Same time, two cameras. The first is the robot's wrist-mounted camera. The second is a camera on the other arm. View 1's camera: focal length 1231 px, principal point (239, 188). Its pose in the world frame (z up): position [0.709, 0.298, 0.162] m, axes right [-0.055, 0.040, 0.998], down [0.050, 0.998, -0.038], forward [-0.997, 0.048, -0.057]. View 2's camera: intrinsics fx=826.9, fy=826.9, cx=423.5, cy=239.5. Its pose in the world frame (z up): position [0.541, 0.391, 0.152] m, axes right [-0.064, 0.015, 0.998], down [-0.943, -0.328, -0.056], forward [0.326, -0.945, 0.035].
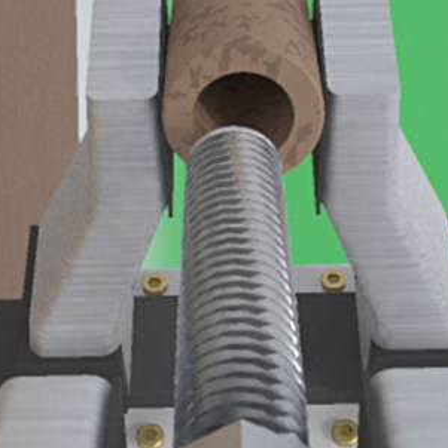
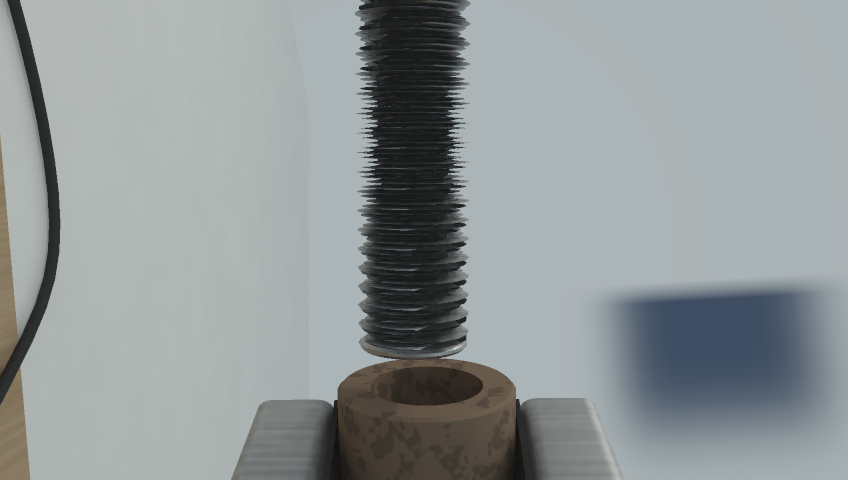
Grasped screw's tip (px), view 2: (413, 346)
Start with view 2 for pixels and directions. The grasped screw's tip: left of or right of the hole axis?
Left
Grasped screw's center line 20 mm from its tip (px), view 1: (235, 253)
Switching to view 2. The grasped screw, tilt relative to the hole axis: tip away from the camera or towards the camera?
Towards
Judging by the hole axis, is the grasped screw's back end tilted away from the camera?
Yes
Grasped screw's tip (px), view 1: (233, 166)
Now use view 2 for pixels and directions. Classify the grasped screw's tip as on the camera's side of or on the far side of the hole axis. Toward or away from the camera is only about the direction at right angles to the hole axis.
Camera's side
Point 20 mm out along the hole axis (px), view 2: (425, 209)
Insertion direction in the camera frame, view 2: [0.01, 0.98, 0.17]
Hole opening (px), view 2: (426, 384)
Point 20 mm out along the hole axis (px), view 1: (246, 203)
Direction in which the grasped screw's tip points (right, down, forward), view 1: [-0.02, -0.48, 0.88]
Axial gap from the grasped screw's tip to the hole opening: 5.7 mm
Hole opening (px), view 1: (243, 117)
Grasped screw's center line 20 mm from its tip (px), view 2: (413, 160)
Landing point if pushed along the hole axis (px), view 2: (414, 396)
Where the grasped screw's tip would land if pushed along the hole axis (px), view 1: (232, 143)
